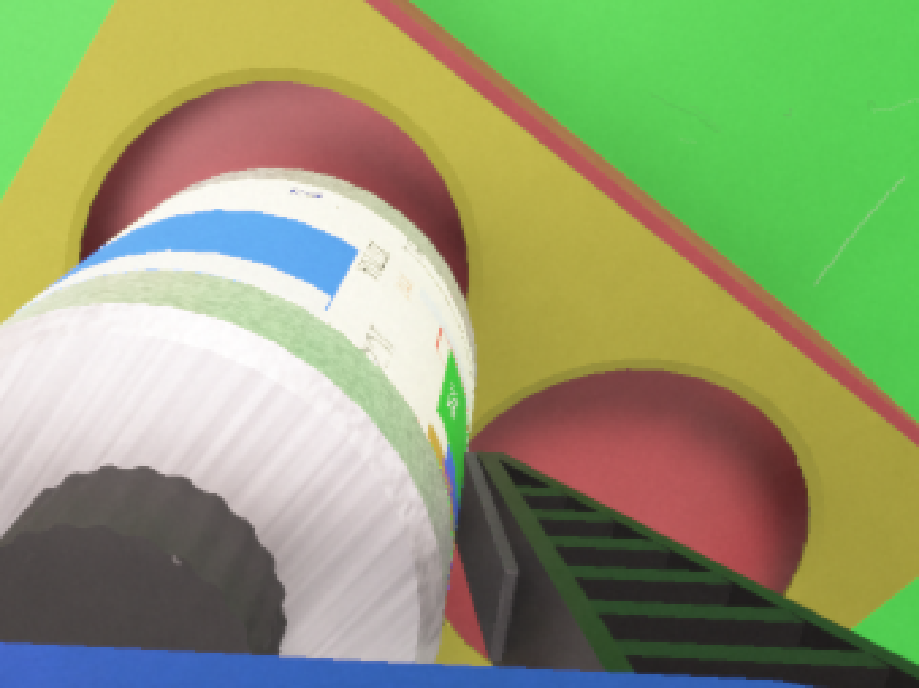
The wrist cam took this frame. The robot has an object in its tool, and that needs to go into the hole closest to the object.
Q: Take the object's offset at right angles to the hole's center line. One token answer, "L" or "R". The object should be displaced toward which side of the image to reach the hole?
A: L
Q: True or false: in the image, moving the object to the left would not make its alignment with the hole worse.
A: True
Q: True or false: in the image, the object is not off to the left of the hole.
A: True
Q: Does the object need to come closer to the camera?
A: Yes.
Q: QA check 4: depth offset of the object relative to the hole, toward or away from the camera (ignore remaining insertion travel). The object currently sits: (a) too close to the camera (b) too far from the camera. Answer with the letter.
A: b
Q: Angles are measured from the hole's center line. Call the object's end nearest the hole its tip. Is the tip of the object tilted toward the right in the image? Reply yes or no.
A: yes
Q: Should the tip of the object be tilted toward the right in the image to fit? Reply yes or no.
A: no
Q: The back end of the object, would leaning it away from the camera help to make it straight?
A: No
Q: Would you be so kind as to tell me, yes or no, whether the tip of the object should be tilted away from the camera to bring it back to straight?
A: Yes
